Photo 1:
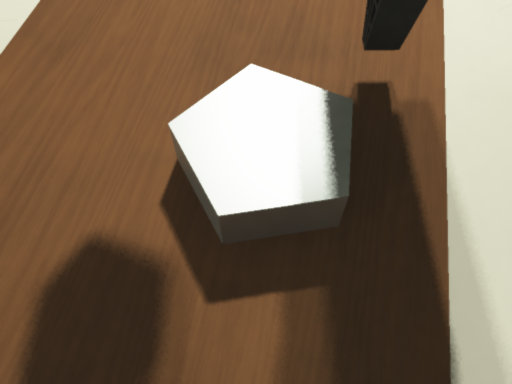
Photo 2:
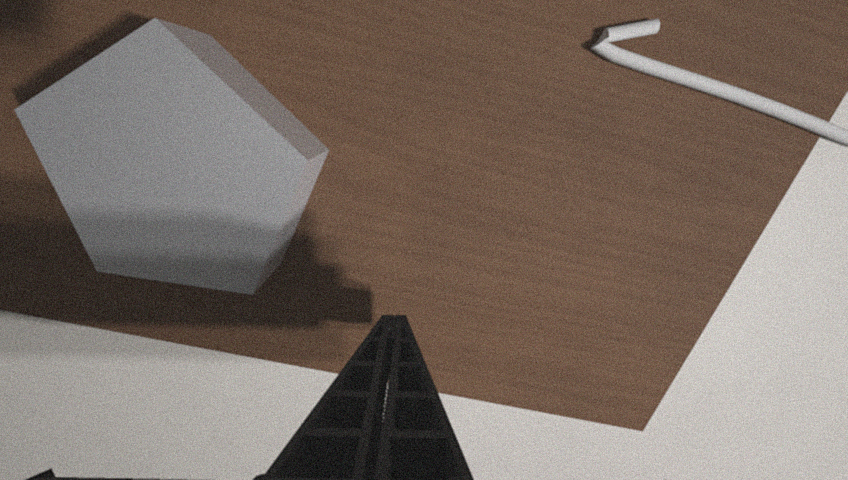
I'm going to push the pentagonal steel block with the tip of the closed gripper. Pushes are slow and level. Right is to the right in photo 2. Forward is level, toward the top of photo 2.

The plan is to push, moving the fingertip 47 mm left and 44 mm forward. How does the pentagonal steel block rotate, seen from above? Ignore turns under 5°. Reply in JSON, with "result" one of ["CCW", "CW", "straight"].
{"result": "straight"}

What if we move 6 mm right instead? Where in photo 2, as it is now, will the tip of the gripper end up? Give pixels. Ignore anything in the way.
[410, 334]

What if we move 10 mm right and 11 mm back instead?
[420, 358]

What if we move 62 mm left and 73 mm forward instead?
[188, 136]

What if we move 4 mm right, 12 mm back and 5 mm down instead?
[406, 351]

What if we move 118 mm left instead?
[87, 334]
